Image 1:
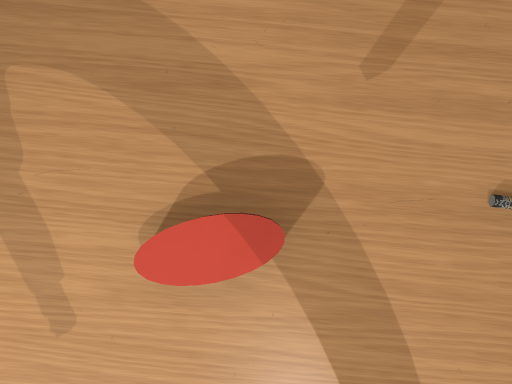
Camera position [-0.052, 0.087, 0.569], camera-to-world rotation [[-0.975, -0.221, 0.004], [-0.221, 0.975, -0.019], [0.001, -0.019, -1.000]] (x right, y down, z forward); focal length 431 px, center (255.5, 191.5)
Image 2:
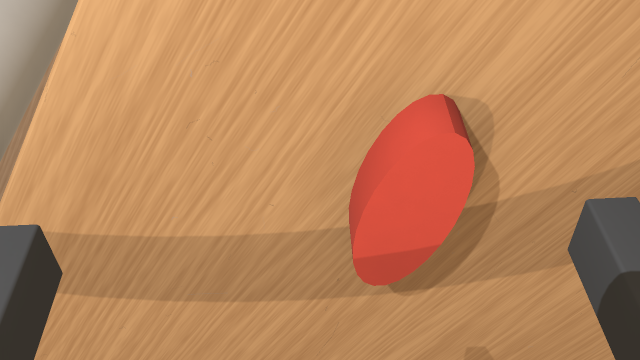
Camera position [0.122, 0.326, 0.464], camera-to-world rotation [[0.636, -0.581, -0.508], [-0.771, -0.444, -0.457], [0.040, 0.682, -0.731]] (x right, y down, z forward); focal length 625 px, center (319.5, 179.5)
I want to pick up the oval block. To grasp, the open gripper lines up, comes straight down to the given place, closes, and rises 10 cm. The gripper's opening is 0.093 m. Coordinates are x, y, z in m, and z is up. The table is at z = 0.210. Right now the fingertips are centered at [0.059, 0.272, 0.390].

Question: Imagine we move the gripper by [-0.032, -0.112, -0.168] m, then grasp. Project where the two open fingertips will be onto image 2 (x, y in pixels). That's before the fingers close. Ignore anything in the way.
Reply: [345, 109] and [538, 100]

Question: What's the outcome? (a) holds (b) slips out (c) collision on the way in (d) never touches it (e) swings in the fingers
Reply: b

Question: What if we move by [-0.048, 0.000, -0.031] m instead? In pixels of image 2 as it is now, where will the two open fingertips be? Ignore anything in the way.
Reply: [6, 255] and [374, 238]

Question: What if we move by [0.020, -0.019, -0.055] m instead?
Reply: [226, 59] and [614, 42]
